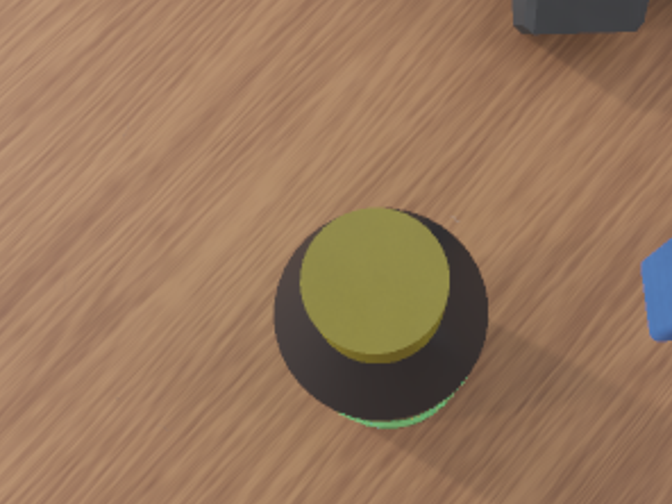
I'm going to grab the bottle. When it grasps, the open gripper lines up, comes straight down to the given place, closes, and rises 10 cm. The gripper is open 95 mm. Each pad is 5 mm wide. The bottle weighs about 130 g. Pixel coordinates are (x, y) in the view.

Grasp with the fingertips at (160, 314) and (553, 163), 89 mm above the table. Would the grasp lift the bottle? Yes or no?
No
